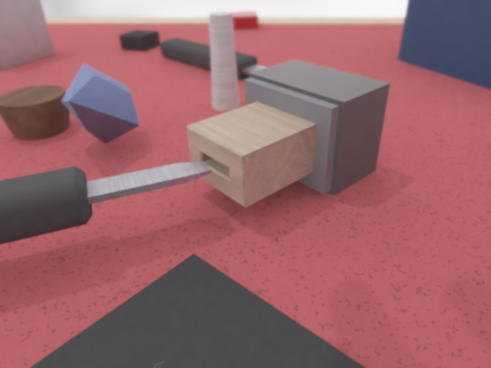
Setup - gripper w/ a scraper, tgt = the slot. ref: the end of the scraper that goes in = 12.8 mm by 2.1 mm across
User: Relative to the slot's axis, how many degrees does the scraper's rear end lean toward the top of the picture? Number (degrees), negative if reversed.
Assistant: 11
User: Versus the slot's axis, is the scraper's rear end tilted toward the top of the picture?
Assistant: Yes
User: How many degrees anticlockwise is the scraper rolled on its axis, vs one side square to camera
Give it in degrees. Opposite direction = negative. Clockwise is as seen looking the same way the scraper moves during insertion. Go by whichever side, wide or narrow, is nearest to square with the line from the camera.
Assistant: -20
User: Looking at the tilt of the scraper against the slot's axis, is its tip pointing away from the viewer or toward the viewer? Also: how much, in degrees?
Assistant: 16 degrees toward
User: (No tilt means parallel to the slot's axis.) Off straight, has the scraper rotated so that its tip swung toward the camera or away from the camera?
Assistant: Toward the camera
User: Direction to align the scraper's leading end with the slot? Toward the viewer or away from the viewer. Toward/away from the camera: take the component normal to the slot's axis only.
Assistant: Away
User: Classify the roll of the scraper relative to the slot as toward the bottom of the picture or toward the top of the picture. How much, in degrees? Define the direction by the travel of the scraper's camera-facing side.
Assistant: 10 degrees up
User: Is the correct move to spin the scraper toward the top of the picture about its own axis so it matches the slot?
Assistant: No
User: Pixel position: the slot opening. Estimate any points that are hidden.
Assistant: (214, 165)
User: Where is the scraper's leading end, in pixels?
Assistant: (207, 167)
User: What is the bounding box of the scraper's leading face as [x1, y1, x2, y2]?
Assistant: [203, 161, 211, 173]
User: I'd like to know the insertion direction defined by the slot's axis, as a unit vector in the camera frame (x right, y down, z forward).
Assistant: [0.76, -0.37, 0.54]
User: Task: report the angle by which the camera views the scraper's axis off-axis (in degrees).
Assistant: 77
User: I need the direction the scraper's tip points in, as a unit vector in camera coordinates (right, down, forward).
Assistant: [0.93, -0.22, 0.30]
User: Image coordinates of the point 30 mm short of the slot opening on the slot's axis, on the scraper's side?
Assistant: (127, 202)
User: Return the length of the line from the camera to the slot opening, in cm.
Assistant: 12.5 cm
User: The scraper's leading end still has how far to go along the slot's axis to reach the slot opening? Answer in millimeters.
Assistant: 3.6 mm
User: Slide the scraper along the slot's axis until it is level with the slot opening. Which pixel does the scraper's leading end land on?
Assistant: (217, 163)
